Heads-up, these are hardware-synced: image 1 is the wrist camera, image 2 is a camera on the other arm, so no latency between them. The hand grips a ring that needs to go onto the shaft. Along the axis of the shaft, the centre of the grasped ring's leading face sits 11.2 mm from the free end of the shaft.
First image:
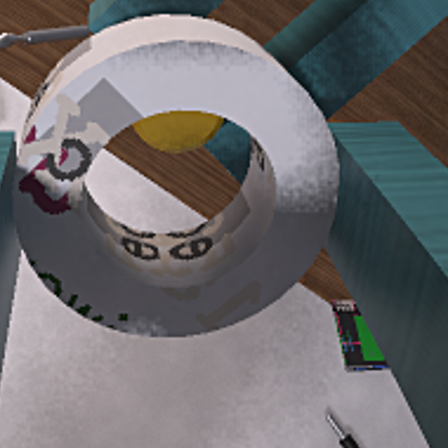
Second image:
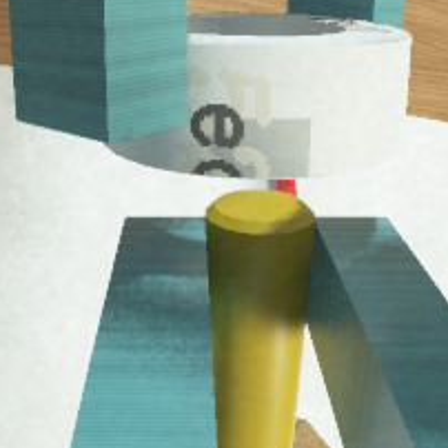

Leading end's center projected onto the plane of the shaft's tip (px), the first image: [161, 134]
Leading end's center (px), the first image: [166, 157]
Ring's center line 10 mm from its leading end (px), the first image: [173, 181]
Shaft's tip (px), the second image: [260, 204]
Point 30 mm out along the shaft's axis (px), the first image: [201, 176]

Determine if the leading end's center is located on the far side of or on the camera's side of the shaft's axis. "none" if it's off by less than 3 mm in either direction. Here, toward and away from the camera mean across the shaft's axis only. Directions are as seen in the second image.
Far side

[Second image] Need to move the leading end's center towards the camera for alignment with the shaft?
Yes

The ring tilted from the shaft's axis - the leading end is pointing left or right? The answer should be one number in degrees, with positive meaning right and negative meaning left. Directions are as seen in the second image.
0.7
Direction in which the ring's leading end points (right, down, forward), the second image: [0.01, 0.90, 0.43]
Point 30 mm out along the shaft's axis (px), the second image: [266, 25]
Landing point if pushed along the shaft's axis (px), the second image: [250, 192]
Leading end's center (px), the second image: [252, 131]
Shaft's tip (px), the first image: [179, 110]

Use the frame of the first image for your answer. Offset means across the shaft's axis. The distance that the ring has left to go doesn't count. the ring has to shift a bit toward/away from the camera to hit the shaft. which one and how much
toward, 3.7 mm

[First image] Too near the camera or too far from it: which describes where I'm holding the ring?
Too far from it.
